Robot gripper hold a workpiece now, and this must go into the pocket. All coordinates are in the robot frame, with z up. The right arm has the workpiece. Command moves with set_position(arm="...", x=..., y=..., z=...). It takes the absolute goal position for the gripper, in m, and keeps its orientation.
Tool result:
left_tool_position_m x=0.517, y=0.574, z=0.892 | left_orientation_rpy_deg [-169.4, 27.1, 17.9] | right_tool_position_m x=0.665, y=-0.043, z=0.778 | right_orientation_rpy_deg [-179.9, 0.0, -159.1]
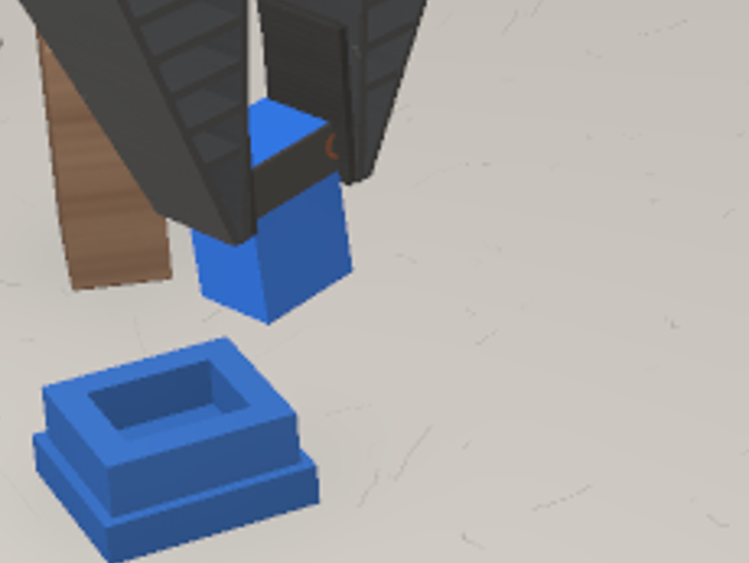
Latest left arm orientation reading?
[-169.4, 27.1, 17.9]

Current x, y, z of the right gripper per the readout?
x=0.665, y=-0.043, z=0.778

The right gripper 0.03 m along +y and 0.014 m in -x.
set_position(arm="right", x=0.651, y=-0.013, z=0.778)
